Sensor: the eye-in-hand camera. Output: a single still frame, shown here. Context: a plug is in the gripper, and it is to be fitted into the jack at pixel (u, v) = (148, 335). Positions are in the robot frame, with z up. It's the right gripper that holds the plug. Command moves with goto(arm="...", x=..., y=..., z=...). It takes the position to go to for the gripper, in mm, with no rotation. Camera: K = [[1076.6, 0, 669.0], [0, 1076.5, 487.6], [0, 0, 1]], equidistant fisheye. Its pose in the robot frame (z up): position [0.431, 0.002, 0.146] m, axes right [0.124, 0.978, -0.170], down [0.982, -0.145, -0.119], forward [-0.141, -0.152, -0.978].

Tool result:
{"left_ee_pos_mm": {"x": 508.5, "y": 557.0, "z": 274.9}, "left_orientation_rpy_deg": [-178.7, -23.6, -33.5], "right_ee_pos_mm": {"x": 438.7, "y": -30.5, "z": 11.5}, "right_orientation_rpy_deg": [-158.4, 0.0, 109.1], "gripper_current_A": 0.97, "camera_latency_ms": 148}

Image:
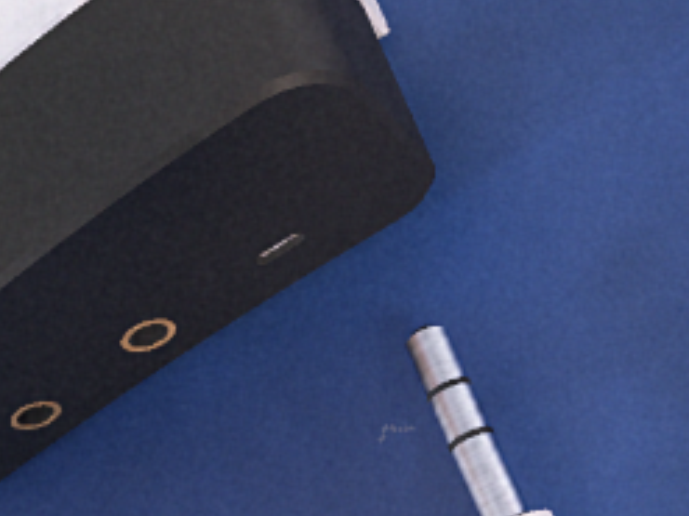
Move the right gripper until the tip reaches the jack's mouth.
goto(arm="right", x=429.5, y=-76.9, z=11.5)
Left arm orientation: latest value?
[-178.7, -23.6, -33.5]
